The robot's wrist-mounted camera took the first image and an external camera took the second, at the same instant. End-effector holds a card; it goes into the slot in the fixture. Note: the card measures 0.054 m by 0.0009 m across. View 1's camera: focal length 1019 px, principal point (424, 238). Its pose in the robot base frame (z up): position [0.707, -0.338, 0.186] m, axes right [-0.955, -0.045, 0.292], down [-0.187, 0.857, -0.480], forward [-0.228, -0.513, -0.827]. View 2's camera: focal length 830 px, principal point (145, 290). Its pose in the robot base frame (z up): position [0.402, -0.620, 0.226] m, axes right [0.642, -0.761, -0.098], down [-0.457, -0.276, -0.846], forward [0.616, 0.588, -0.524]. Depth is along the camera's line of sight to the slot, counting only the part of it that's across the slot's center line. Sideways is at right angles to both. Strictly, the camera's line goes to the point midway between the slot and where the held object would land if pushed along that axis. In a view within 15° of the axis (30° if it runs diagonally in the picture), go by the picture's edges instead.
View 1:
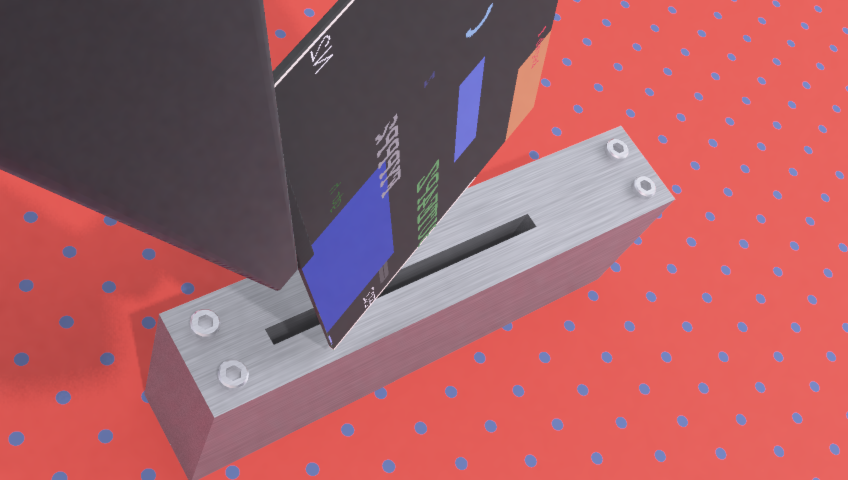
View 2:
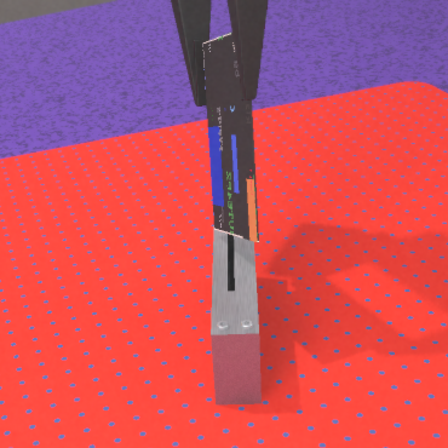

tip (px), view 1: (435, 222)
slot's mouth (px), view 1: (410, 274)
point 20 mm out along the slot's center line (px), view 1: (446, 217)
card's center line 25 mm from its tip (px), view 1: (437, 164)
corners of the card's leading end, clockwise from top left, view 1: (524, 110), (528, 113), (339, 343), (335, 340)
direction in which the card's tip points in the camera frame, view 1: [0.00, 0.32, 0.95]
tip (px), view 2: (235, 235)
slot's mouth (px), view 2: (230, 258)
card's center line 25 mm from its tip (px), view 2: (231, 179)
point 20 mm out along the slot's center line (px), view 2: (228, 219)
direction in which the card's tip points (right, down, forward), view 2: [0.08, 0.98, 0.20]
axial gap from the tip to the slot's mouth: 12.7 mm
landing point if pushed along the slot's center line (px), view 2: (236, 260)
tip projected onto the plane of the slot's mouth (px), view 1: (413, 258)
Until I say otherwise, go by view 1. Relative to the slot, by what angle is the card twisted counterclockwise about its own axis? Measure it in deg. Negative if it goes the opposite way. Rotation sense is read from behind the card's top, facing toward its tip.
21.1
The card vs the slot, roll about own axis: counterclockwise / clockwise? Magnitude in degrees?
21.1 deg counterclockwise
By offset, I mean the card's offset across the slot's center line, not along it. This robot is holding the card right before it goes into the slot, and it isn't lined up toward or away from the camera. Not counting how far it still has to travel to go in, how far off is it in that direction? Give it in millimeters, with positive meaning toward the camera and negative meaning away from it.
-3.2 mm
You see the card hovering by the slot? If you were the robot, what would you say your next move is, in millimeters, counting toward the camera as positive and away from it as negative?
+3.2 mm
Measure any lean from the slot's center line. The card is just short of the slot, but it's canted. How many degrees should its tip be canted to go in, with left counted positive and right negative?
+9.4°
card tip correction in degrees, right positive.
-9.4
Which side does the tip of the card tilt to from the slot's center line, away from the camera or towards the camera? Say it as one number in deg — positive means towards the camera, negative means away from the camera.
-18.3
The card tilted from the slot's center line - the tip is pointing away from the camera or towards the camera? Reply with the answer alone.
away
